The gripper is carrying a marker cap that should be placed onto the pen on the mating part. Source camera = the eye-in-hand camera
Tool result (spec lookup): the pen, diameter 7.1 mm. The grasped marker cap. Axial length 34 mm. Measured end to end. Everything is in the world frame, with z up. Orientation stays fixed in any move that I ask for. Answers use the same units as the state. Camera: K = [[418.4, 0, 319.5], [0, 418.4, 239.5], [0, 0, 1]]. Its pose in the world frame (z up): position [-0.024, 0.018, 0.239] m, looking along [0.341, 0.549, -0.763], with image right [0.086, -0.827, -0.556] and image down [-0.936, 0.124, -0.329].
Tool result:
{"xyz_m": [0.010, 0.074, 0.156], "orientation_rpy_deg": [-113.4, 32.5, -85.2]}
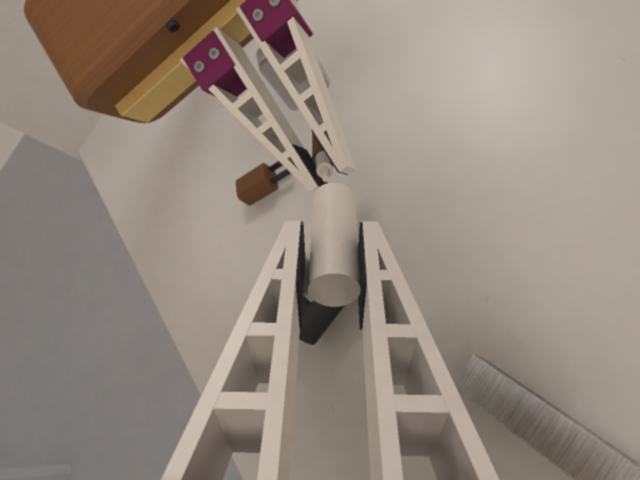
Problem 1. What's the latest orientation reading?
[-113.4, 32.5, -85.2]
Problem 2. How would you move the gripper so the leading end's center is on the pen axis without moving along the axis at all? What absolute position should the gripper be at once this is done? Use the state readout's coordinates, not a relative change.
[0.005, 0.078, 0.152]
